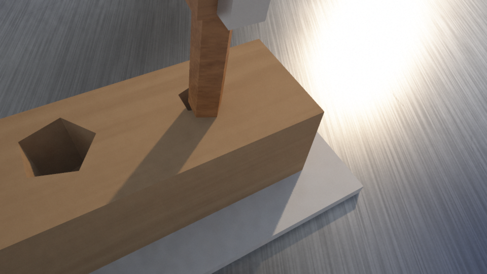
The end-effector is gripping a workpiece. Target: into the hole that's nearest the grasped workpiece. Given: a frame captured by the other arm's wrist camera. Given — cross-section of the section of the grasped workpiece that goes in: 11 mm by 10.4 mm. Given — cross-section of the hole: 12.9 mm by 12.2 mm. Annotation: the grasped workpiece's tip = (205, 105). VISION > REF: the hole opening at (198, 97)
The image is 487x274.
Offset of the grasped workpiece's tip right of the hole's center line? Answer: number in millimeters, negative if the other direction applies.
2.3
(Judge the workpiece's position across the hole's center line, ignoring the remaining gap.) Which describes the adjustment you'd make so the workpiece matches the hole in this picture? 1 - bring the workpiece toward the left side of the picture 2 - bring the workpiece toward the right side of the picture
1
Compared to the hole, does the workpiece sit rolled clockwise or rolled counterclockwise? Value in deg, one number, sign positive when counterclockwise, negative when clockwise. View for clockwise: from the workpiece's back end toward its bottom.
-4
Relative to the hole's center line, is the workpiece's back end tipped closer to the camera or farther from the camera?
Closer
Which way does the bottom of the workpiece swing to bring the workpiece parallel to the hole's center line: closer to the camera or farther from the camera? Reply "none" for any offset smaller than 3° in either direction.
Closer
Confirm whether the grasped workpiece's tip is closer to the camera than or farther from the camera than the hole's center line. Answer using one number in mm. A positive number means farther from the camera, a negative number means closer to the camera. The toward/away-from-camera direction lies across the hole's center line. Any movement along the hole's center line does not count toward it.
-4.6
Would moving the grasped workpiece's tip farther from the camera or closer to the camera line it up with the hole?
Farther
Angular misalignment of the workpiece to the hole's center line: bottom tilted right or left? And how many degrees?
4° left
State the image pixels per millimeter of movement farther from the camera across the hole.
2.2
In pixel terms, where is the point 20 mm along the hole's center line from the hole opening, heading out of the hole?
(195, 50)
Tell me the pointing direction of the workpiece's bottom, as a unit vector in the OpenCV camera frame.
[-0.15, 0.54, 0.83]
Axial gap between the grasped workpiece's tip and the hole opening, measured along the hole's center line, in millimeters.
0.7 mm
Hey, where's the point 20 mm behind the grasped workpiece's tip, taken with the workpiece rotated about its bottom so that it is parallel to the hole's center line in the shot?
(204, 58)
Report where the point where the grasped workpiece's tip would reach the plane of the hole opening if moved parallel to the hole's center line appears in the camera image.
(205, 107)
